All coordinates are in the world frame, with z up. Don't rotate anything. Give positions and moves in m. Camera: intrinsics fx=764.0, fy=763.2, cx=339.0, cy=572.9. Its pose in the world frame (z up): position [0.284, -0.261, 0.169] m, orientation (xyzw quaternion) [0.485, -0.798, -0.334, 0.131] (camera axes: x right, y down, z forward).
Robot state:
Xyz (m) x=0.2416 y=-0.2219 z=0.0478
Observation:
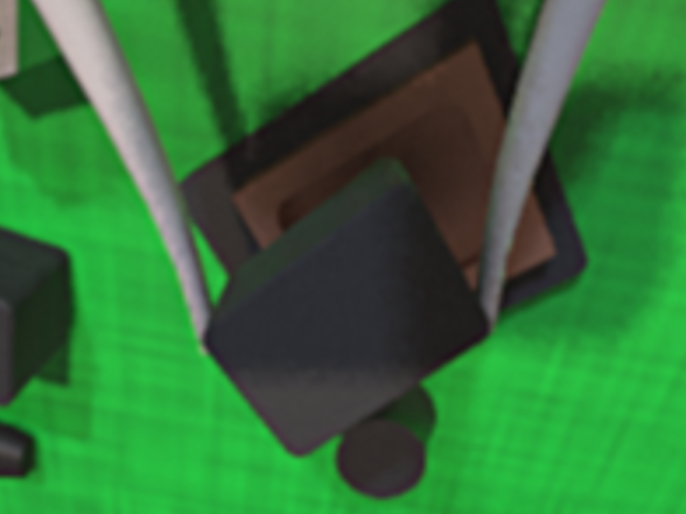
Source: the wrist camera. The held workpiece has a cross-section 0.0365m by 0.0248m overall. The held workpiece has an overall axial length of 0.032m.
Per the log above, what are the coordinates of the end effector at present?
x=0.2416 y=-0.2219 z=0.0478
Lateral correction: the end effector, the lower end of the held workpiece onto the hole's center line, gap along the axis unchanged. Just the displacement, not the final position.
x=-0.0003 y=-0.0086 z=0.0000
